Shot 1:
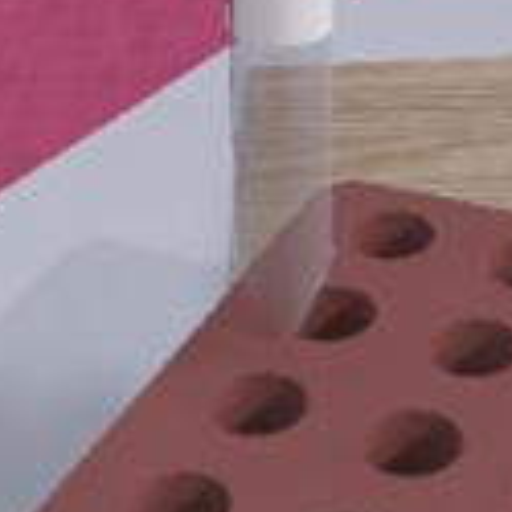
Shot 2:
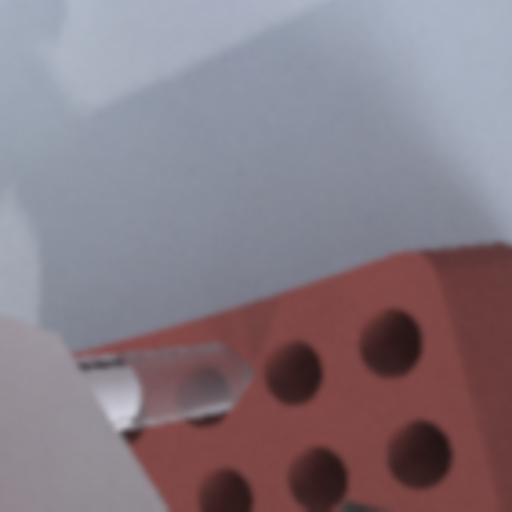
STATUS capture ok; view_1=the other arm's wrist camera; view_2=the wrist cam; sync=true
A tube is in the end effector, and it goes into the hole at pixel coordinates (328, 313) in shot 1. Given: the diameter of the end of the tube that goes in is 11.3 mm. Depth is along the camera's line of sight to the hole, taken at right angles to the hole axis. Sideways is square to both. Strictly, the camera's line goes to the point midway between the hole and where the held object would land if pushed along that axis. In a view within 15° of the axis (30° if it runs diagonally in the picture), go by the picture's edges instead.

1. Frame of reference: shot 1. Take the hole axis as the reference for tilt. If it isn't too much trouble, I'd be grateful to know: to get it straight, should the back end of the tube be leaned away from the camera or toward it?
Toward
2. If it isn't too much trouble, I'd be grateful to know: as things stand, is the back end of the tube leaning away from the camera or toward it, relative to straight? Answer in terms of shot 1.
Away
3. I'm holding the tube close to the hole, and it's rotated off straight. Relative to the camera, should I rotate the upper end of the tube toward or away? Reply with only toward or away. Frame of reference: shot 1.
toward
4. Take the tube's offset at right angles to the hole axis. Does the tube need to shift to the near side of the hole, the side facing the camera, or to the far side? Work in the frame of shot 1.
far
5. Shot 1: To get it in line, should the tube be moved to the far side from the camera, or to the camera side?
To the far side from the camera, 5.7 mm.
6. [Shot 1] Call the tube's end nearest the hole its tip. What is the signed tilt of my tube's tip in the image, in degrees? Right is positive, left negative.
-3°
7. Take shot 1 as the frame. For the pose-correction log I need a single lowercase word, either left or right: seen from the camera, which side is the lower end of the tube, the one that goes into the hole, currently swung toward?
left
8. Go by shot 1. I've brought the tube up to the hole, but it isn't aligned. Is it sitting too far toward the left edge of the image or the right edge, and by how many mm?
The left edge, 5.4 mm
